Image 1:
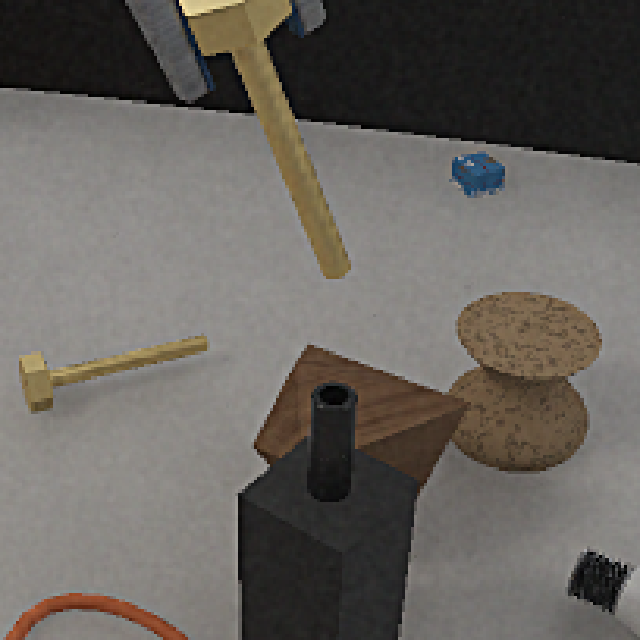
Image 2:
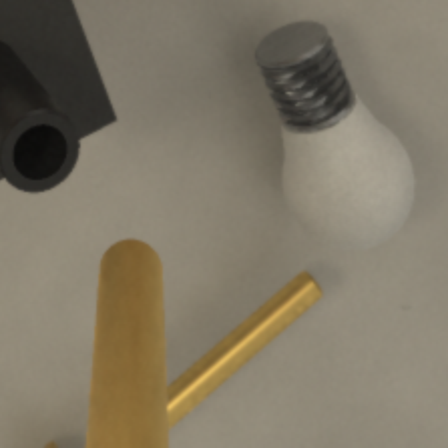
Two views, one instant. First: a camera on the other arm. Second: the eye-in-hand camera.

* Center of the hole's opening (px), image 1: [334, 395]
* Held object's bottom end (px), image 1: [338, 271]
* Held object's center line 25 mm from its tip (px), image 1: [303, 184]
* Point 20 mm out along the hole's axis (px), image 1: [337, 326]
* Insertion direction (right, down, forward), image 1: [-0.02, 0.86, 0.51]
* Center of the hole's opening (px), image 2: [40, 152]
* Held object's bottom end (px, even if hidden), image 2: [131, 267]
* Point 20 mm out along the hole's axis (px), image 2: [87, 218]
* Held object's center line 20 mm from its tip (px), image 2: [129, 359]
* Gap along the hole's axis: 34.3 mm
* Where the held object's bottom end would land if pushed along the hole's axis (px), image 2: [41, 144]
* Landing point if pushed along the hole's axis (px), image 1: [332, 392]
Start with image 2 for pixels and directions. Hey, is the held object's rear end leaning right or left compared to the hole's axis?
Left
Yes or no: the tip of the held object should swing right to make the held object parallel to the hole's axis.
No
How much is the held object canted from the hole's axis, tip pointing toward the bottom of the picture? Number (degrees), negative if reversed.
4
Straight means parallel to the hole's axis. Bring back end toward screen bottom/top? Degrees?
Toward screen bottom, 4°
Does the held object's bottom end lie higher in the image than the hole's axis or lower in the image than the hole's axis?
Higher
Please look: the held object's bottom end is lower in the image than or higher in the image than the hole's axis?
Higher
